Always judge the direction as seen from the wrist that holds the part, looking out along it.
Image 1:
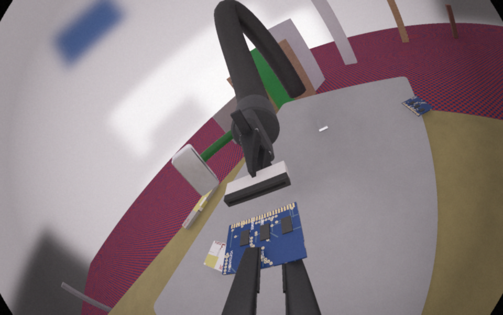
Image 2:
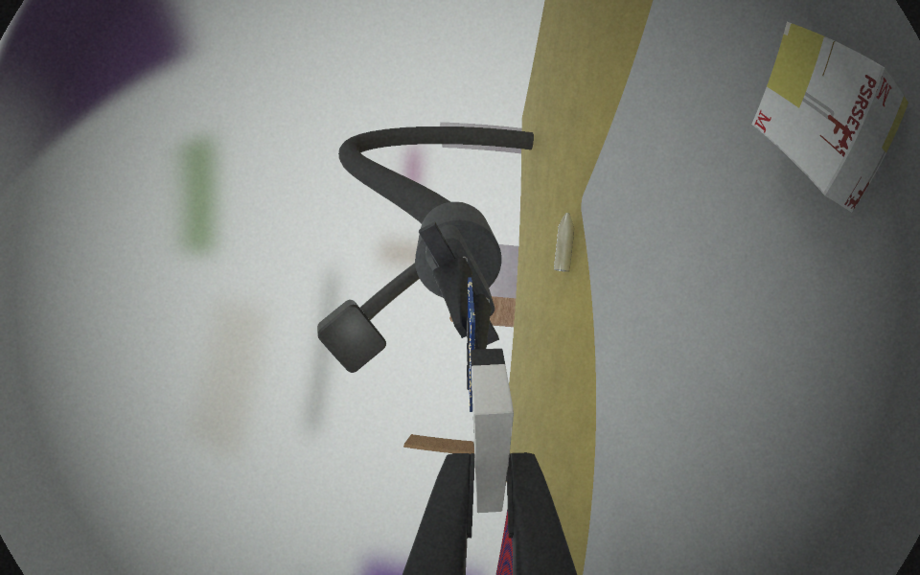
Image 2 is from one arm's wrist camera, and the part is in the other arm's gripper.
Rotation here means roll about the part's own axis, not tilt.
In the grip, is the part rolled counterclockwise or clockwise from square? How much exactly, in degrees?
Counterclockwise, 26 degrees
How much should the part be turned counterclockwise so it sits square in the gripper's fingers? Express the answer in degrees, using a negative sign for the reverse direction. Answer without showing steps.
-26
